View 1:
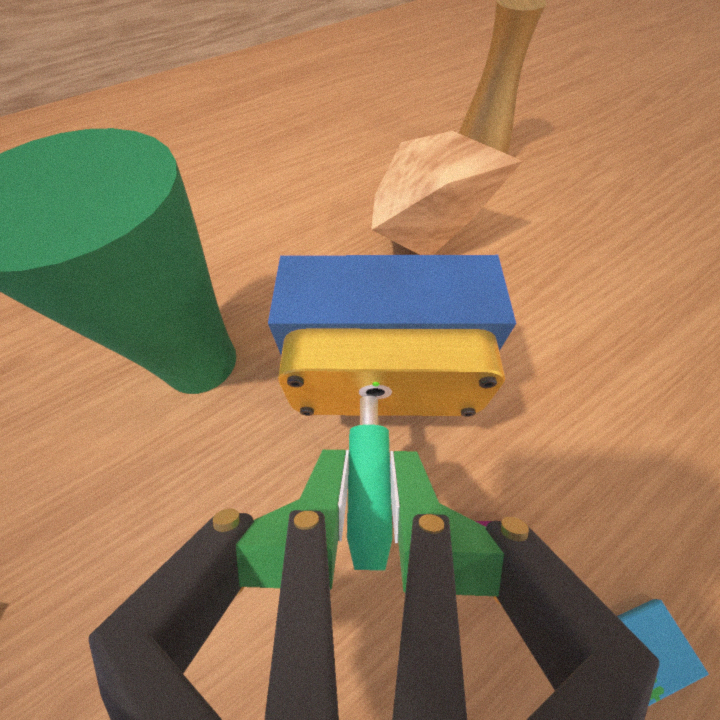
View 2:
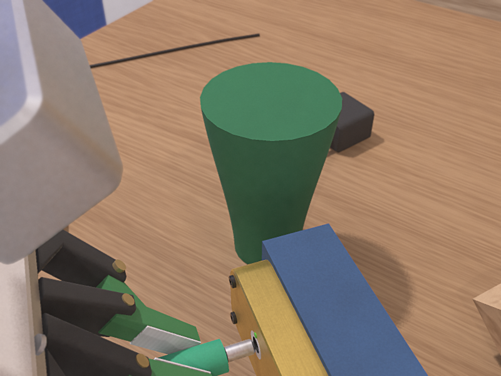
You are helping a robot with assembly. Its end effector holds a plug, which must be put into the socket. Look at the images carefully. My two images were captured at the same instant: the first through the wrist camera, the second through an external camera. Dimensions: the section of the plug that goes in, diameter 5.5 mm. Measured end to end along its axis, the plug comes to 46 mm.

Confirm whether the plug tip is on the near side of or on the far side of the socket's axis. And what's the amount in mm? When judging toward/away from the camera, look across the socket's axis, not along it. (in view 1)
3.2 mm to the far side
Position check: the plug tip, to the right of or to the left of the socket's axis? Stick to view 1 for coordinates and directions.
Left
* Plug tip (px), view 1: (368, 397)
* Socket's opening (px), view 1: (375, 392)
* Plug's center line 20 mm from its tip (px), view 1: (369, 462)
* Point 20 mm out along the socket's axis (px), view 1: (376, 458)
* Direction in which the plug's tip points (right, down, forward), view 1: [0.01, -0.86, 0.51]
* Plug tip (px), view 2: (253, 345)
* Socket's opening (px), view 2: (255, 344)
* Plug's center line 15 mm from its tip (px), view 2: (212, 358)
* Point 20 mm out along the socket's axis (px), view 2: (200, 362)
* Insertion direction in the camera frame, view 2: [0.94, -0.23, 0.25]
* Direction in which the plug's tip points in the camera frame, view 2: [0.94, -0.23, 0.26]
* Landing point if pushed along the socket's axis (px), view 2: (254, 345)
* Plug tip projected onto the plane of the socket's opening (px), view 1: (368, 396)
